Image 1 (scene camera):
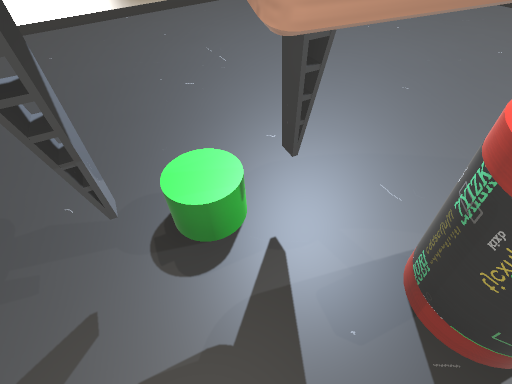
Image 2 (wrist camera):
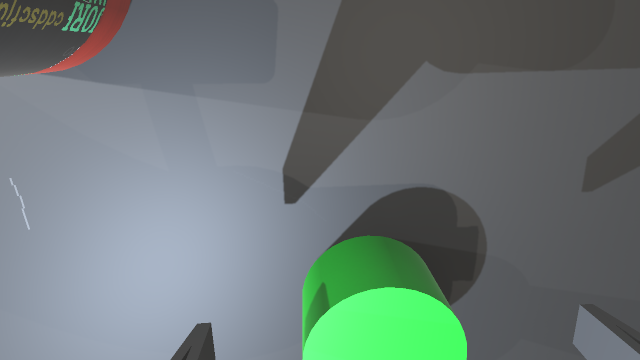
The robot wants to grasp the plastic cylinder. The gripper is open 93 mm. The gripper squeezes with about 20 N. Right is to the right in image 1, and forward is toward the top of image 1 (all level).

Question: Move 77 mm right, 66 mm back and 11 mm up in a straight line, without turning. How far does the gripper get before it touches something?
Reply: About 68 mm
